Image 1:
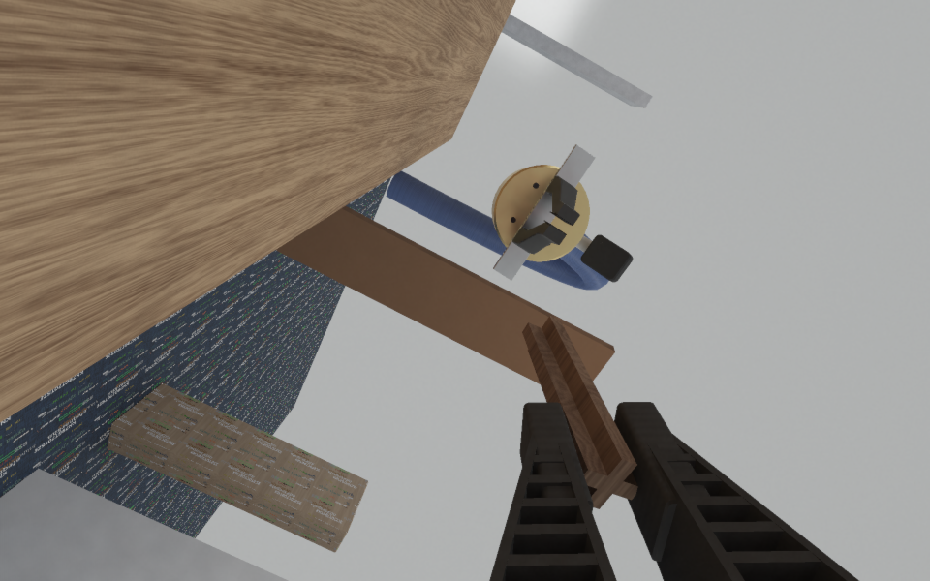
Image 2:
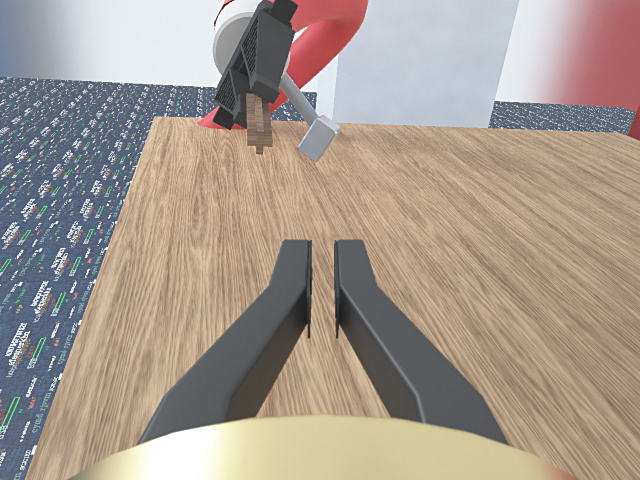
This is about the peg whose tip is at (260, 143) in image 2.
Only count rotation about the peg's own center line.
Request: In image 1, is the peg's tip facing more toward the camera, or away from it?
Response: away
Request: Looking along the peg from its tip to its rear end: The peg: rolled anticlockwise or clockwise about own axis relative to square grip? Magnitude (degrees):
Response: anticlockwise, 26°
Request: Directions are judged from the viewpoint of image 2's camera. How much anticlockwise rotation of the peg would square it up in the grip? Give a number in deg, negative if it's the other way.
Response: -26
